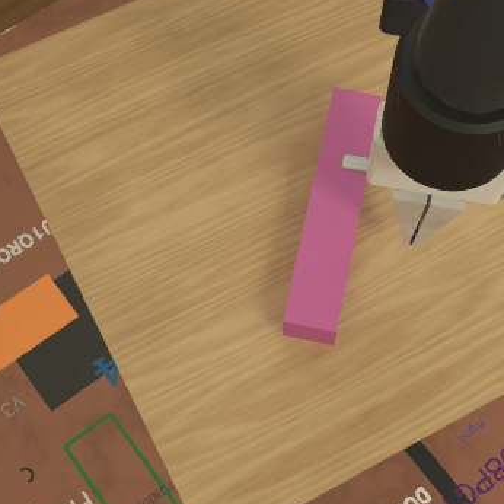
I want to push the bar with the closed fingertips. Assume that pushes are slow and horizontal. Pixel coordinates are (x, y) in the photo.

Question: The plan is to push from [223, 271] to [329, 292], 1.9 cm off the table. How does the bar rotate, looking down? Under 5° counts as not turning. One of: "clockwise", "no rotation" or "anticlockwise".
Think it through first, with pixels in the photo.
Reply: In the photo, it goes mostly right.
The center of mass is at [333, 212].
The push's line passes below the center of mass.
Pushing right, below the center of mass, turns it counterclockwise.
Answer: anticlockwise
